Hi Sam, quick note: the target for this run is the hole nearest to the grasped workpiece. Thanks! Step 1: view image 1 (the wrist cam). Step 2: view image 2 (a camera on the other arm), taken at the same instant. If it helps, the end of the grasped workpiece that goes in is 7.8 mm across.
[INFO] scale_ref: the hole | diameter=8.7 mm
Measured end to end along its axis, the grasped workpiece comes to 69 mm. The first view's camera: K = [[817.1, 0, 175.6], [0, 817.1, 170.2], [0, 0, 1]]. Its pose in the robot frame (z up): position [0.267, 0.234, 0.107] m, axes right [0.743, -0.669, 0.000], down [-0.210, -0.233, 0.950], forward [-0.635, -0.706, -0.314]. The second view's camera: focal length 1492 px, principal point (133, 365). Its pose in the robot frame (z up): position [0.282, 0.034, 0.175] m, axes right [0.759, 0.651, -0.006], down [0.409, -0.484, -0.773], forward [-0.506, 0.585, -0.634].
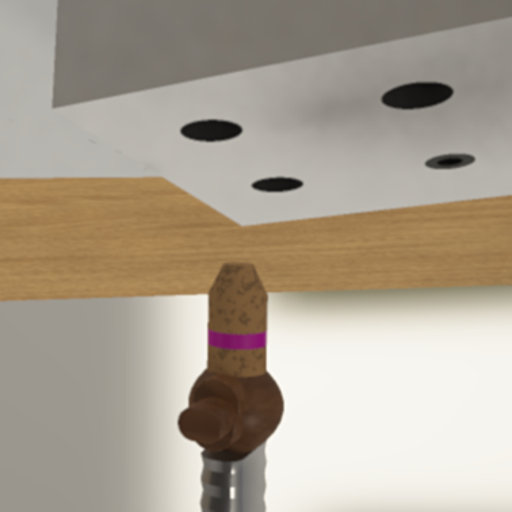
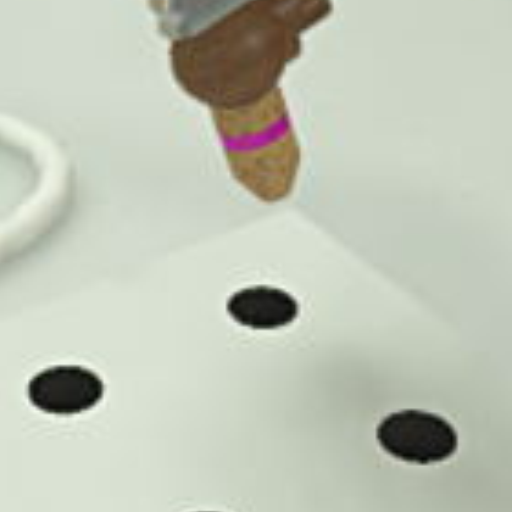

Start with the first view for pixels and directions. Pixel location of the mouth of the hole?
(211, 131)

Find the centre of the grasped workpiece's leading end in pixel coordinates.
(238, 264)

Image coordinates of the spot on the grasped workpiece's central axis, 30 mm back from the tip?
(234, 492)

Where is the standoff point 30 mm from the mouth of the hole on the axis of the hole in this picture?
(214, 352)

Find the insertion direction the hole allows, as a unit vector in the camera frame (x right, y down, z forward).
[0.00, -0.95, 0.31]

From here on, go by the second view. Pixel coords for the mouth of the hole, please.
(262, 307)

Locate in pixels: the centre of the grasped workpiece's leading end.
(275, 191)

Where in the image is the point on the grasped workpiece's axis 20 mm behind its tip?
(224, 37)

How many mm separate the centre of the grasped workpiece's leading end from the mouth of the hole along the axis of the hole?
18.6 mm

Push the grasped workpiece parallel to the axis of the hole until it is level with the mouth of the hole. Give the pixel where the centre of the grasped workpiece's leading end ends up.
(266, 324)

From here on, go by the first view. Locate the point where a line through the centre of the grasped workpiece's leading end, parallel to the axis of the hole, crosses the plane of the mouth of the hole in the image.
(235, 131)

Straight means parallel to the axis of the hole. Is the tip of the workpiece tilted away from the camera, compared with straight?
No

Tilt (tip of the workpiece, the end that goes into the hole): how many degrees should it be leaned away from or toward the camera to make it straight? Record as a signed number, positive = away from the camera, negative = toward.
18°

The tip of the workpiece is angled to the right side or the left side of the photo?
It is angled to the right side.

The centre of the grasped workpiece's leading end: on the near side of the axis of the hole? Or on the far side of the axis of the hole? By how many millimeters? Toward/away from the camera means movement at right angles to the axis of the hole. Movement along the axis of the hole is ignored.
Far side, 0.4 mm

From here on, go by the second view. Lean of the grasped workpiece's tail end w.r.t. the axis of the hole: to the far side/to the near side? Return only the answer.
Near side

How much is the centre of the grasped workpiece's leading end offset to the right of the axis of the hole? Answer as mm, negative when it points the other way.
0.6

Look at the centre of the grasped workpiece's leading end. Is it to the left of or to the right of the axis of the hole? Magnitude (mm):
Right, 0.6 mm

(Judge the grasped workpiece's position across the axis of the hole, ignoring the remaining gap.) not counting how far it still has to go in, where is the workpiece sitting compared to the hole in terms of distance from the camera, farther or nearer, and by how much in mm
nearer, 3.2 mm

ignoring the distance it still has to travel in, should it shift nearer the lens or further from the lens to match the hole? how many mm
further from the lens, 3.2 mm
